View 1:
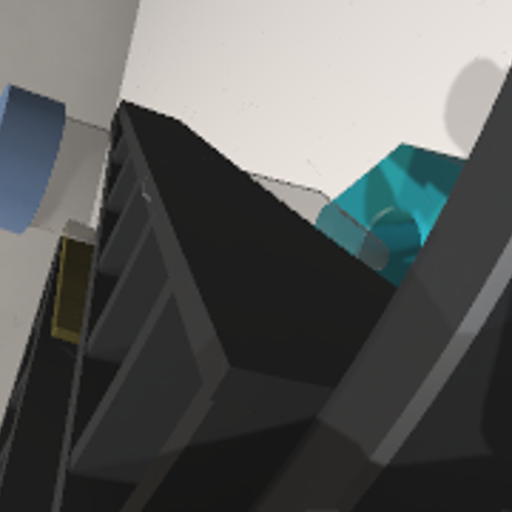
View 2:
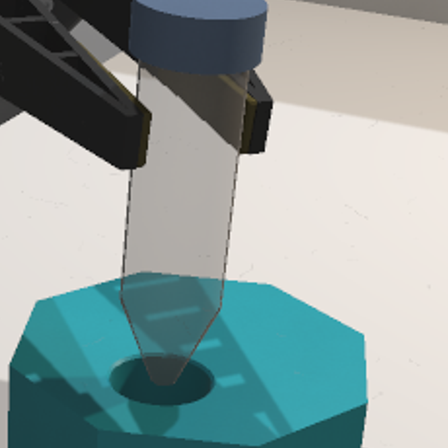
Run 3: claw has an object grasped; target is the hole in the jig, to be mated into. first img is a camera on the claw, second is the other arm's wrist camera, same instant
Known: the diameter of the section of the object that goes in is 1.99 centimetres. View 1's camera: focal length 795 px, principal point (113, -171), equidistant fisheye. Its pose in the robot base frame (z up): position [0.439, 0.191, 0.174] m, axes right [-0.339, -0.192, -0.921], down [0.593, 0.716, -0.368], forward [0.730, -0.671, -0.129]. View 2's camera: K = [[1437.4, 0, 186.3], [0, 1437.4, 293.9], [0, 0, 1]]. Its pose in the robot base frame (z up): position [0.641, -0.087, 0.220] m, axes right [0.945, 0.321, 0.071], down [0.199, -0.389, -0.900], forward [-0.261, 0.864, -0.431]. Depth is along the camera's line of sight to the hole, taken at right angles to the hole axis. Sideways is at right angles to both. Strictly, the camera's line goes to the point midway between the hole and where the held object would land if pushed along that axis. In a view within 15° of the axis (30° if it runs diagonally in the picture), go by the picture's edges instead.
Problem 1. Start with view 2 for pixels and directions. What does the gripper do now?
Move the object 0.9 mm away from the viewer. Then guide it straight in.
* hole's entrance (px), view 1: (384, 260)
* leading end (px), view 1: (381, 257)
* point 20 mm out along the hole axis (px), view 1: (296, 243)
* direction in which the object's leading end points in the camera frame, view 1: [0.93, 0.37, 0.09]
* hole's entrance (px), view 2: (160, 378)
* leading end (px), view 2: (163, 379)
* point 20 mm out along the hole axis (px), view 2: (167, 288)
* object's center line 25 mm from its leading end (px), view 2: (174, 267)
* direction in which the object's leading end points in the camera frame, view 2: [-0.09, 0.88, 0.46]
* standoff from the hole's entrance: 0.2 mm
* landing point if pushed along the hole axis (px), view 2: (162, 380)
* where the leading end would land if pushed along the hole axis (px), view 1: (382, 257)
